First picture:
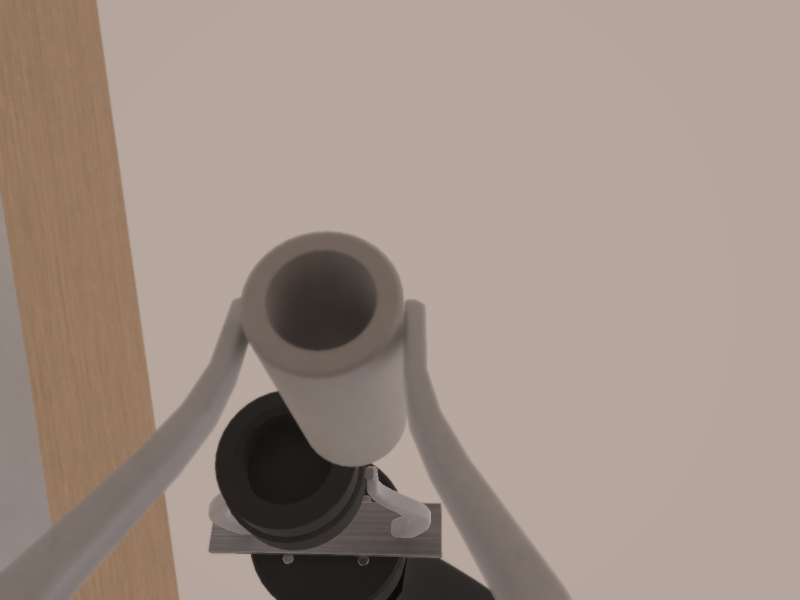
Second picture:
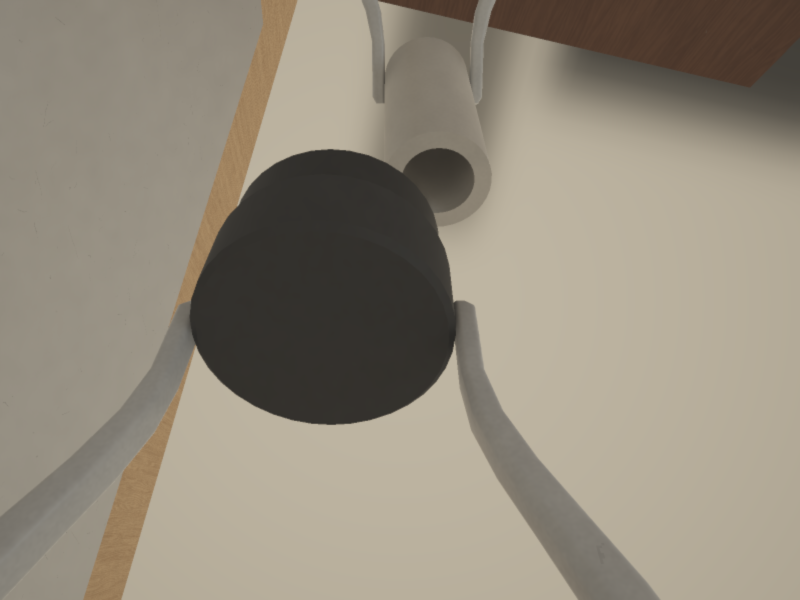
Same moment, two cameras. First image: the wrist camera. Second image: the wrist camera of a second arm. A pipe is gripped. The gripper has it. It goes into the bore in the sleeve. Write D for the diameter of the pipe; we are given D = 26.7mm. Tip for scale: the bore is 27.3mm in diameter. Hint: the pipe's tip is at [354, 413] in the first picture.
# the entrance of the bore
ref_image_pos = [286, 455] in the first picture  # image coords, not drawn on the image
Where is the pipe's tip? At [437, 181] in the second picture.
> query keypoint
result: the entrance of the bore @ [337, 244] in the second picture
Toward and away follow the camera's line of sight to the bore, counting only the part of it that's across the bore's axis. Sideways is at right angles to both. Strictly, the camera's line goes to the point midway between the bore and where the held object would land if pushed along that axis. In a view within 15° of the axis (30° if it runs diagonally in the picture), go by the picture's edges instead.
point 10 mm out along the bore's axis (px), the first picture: [280, 445]
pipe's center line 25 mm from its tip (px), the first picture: [345, 381]
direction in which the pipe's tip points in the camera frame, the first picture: [0.02, 0.44, 0.90]
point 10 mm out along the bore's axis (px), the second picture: [340, 219]
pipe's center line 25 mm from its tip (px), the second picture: [432, 135]
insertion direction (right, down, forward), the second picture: [0.00, 0.60, -0.80]
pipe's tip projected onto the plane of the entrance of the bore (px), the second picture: [444, 253]
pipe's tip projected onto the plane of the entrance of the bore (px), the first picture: [361, 450]

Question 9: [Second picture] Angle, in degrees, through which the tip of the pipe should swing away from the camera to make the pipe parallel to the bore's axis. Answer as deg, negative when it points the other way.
-3

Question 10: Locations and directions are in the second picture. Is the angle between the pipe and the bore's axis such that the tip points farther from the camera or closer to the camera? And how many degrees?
3° farther

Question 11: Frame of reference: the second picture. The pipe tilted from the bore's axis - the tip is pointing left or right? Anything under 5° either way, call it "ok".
ok

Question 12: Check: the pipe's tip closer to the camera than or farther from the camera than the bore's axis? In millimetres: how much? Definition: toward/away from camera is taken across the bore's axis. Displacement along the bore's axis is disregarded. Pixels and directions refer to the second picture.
1.6 mm farther

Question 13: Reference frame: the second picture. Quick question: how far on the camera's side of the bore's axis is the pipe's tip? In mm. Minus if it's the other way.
-1.6

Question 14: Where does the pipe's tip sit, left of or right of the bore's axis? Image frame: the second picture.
right

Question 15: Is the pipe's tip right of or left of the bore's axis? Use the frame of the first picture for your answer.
right

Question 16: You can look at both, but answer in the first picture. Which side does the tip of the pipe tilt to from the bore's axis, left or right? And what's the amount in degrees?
2° right

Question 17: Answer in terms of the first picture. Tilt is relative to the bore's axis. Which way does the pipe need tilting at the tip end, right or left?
Left
